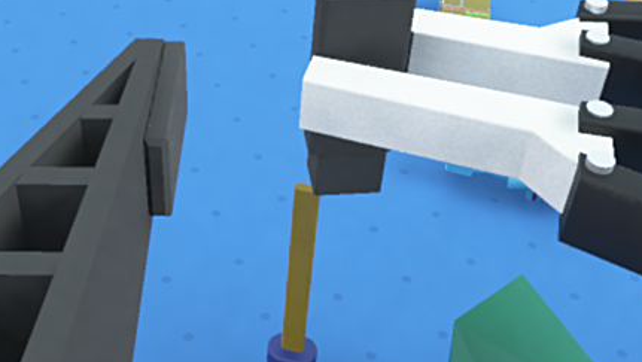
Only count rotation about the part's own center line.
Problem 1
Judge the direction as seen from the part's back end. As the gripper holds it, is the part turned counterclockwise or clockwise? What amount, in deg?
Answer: Counterclockwise, 22.3 deg
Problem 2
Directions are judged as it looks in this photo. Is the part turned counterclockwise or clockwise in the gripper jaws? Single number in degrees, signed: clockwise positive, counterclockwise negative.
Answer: -22.3
